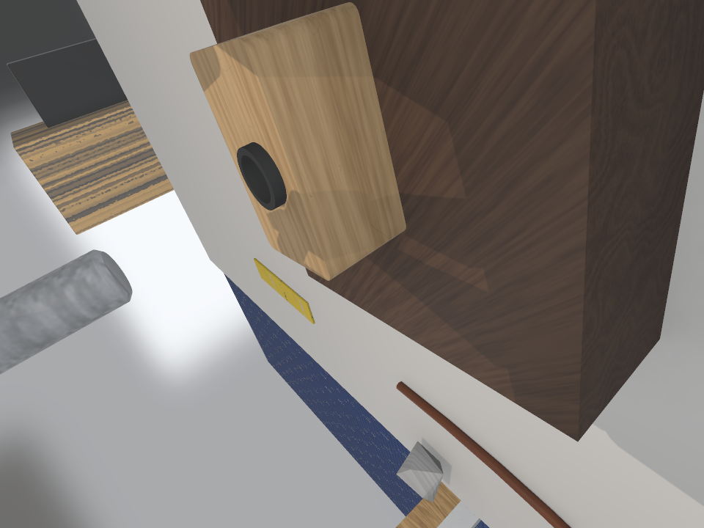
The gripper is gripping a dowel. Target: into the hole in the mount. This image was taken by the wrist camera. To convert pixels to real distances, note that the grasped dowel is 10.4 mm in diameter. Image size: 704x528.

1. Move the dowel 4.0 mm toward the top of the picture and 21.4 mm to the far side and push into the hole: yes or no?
No. Tilt the dowel's tail end 10 degrees to the near side, pivoting on its tip. Then make that move, and push it straight in.
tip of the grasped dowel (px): x=117, y=273
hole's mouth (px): x=255, y=180
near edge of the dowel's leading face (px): x=112, y=276
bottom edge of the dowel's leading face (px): x=131, y=293
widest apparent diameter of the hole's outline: 54 px
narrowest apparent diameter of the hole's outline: 17 px
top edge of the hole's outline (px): x=242, y=155
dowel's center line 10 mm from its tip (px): x=59, y=304
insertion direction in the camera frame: [0.76, -0.50, 0.40]
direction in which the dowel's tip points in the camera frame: [0.83, -0.51, 0.24]
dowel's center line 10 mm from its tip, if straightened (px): x=56, y=304
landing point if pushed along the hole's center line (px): x=293, y=181
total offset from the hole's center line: 21.8 mm
